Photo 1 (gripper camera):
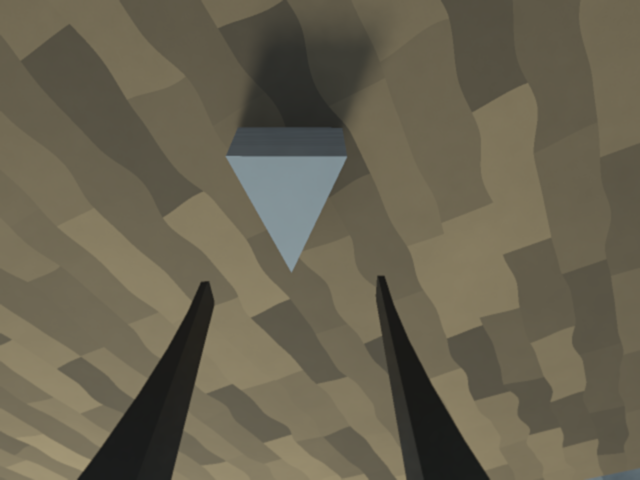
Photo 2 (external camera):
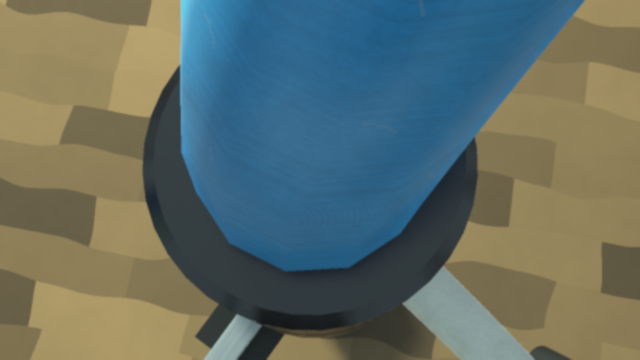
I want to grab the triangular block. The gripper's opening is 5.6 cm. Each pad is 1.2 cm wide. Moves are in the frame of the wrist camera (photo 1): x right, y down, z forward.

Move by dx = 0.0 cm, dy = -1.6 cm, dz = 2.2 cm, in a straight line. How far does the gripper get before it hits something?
All the way

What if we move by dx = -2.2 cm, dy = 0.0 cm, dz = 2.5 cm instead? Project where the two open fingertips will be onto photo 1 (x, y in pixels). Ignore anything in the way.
[175, 283] and [313, 278]

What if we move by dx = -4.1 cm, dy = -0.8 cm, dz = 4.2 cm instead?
[146, 260] and [271, 256]
